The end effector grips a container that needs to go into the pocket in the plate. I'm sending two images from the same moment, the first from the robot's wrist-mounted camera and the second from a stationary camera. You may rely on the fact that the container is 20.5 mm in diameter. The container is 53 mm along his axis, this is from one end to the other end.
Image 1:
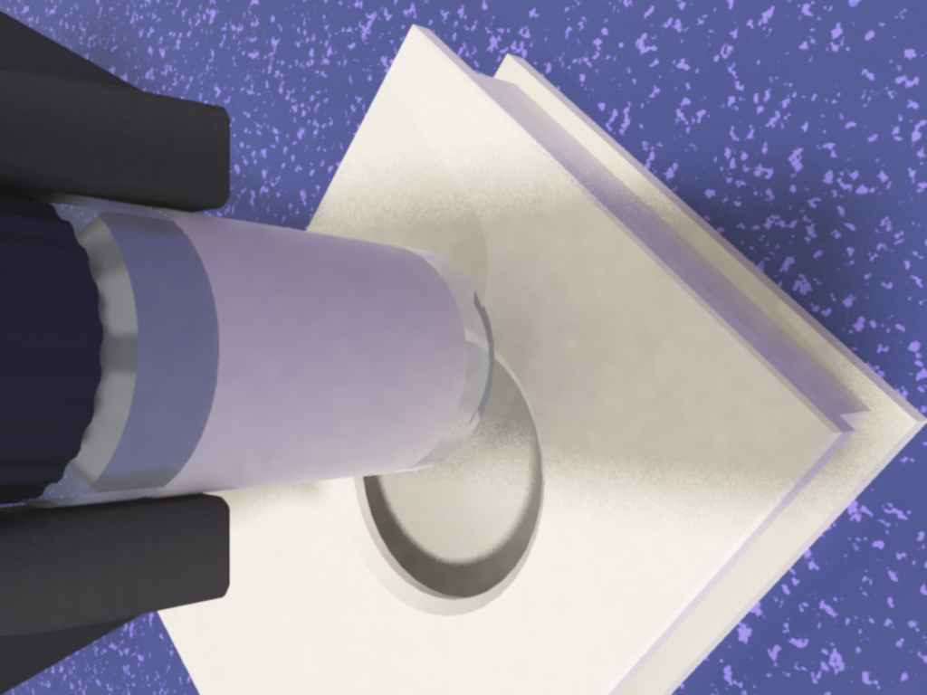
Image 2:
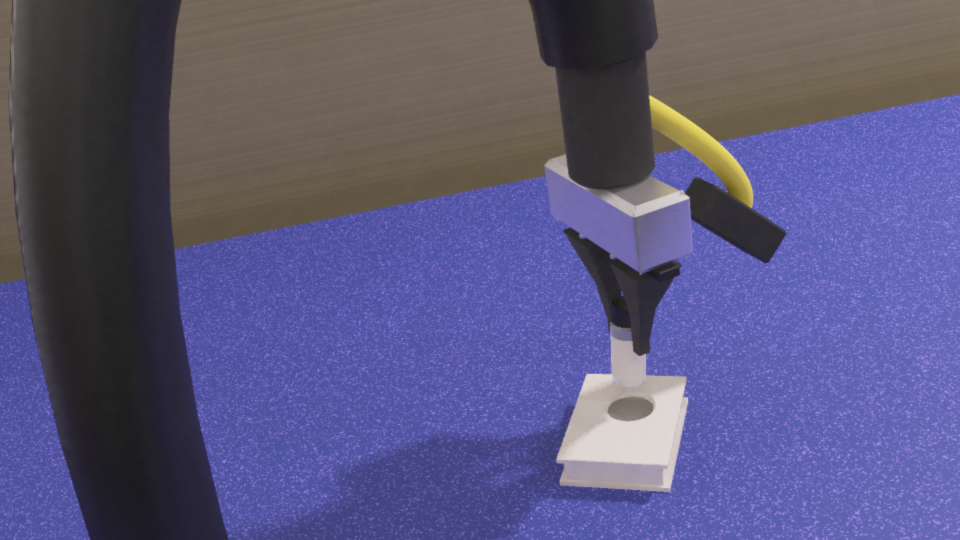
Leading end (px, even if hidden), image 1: x=417, y=360
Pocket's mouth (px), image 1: x=429, y=467
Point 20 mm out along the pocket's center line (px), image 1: x=274, y=485
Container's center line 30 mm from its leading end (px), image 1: x=152, y=352
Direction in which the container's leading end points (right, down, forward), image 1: [0.60, 0.03, 0.80]
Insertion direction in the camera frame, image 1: [0.68, 0.00, 0.73]
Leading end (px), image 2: x=628, y=381
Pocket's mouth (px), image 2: x=630, y=406
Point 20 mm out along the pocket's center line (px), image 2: x=627, y=378
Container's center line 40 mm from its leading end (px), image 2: x=627, y=321
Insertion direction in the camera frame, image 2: [0.15, 0.88, 0.45]
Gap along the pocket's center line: 8.7 mm
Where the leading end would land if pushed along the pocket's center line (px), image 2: x=630, y=393
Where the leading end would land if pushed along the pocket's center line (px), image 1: x=479, y=359
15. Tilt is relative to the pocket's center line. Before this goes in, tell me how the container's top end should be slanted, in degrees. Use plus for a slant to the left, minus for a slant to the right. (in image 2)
+5°
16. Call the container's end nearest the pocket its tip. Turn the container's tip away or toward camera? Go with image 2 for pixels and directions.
away
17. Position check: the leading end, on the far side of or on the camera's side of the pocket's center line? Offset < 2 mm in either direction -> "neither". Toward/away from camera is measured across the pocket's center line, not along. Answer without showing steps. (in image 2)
Far side
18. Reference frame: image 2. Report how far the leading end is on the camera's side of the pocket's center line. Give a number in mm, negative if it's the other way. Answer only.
-13.4
